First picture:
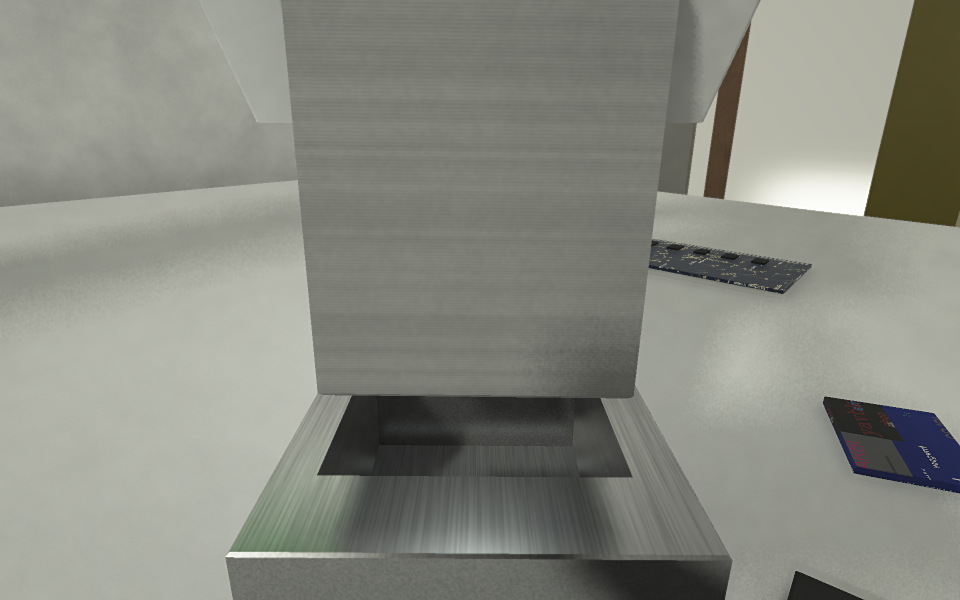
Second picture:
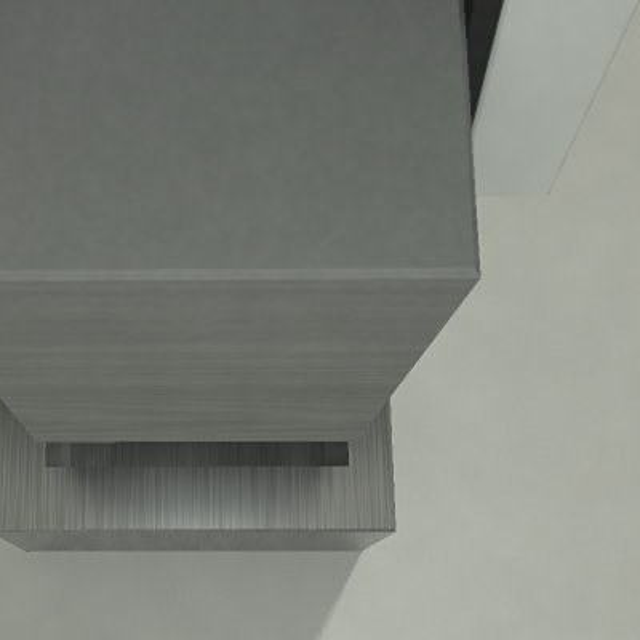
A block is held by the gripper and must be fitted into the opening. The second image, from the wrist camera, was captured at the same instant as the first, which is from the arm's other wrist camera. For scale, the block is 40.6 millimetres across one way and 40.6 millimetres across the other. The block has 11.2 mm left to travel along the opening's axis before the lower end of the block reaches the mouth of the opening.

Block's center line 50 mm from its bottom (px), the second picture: (190, 39)
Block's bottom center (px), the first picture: (476, 337)
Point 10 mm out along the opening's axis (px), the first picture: (476, 344)
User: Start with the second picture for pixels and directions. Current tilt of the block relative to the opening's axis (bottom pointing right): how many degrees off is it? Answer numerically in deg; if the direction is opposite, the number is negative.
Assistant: 0.2
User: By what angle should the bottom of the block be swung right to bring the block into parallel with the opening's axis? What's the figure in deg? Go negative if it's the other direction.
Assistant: -0.2
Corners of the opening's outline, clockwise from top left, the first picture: (373, 346), (579, 347), (633, 477), (316, 475)
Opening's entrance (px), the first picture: (476, 398)
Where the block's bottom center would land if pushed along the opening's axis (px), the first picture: (476, 398)
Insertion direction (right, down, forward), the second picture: [0.01, 0.18, 0.98]
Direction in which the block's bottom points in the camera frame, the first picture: [-0.01, 0.94, 0.33]
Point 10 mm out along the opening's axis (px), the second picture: (196, 295)
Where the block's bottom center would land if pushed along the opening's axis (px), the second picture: (196, 322)
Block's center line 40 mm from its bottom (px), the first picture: (479, 73)
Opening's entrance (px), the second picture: (196, 322)
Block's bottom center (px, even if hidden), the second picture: (196, 292)
